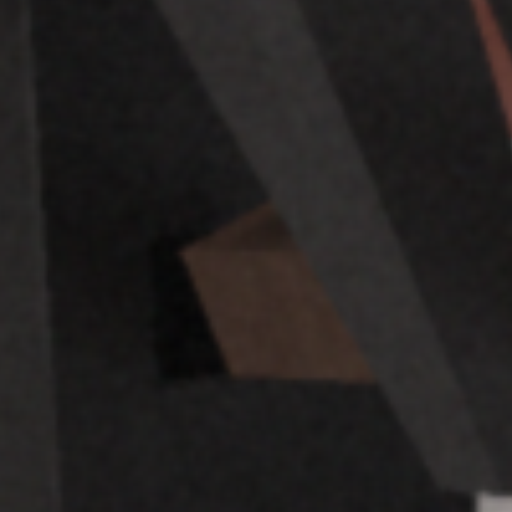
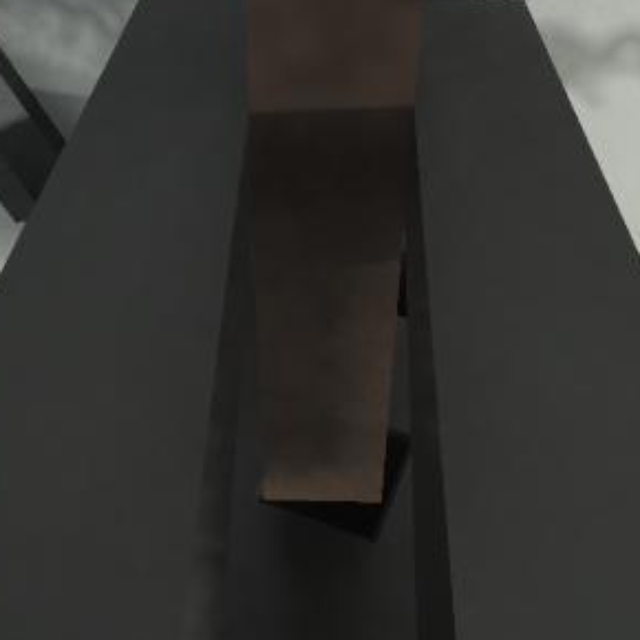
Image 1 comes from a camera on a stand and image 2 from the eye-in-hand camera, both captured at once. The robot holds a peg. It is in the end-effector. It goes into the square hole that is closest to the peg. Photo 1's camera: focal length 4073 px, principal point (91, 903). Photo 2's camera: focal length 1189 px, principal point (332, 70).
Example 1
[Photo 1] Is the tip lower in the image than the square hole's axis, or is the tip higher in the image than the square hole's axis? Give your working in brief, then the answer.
Tip at (257, 283), square hole at (220, 303)
Gap along the axis ≈ 3.1 mm
Pushed straight in, it lands at (227, 280)
Its miss has a component of 23.0 px toward the top of the picture
Scale that way ≈ 18.52 px/mm
Offset = 23.0 / 18.52 = 1.2 mm
So: higher
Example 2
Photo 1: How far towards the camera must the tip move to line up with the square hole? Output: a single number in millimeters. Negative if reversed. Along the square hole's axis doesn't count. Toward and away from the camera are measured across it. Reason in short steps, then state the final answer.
Photo 1: tip at (257, 283), square hole at (220, 303)
Photo 2: tip at (323, 450), square hole at (336, 466)
Let g be the gap along the axis, d the offset away from photo 1's camera, and s the offset downward in photo 1
s ≈ -1.2 mm
In photo 1 it looks 1.9 mm out along the axis: 0.53 g + 0.85 d = 1.9
In photo 2 it looks -0.9 mm across the axis (right is positive): -0.87 d + 0.49 s = -0.9
Solving: g = 3.0 mm, d = 0.4 mm
So: 0.4
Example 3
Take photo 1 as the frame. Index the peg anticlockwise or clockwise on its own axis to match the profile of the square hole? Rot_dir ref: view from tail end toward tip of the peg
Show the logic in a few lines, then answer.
Across its tip, its midline runs from (232, 221) to (282, 345)
Matched to the square hole, that would run from (252, 214) to (262, 351)
So it's rolled about 20° anticlockwise
So: clockwise
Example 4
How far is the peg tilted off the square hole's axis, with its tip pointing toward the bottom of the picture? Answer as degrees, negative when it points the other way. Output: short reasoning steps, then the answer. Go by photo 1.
Tip at (257, 283)
10 mm back along its center line: (358, 283)
If it were straight, that would be at (361, 292)
The difference has a component of 8.6 px toward the top of the picture
At about 19.5 px/mm, that's 8.6 / 19.5 = 0.4 mm
Its tail end leans asin(0.4 / 10) = 2° that way, so its tip points toward the bottom of the picture
So: 2
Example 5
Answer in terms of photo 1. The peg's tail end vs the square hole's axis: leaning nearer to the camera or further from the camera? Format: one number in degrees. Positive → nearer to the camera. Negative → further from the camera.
1
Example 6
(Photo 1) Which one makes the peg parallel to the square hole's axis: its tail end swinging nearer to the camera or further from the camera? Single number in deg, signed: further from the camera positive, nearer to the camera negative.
1
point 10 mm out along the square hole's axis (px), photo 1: (321, 313)
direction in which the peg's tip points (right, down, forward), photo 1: [-0.49, -0.13, 0.86]
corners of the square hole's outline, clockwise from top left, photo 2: (304, 404), (409, 439), (372, 536), (259, 495)
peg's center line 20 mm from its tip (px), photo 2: (328, 244)
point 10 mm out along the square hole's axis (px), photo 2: (339, 371)
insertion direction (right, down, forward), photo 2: [-0.02, 0.80, 0.60]
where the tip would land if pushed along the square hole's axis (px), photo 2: (322, 478)
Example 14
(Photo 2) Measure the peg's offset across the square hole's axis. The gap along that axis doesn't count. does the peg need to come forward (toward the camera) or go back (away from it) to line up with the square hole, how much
back, 0.9 mm
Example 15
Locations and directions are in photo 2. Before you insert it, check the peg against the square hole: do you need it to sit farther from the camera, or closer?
Farther
